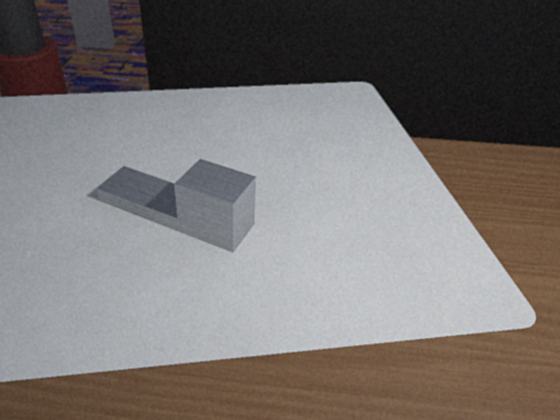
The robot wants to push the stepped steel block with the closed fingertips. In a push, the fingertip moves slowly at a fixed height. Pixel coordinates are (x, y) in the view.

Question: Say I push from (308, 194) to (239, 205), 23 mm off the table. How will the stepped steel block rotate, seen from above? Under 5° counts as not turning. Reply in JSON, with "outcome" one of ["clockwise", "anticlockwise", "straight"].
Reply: {"outcome": "clockwise"}
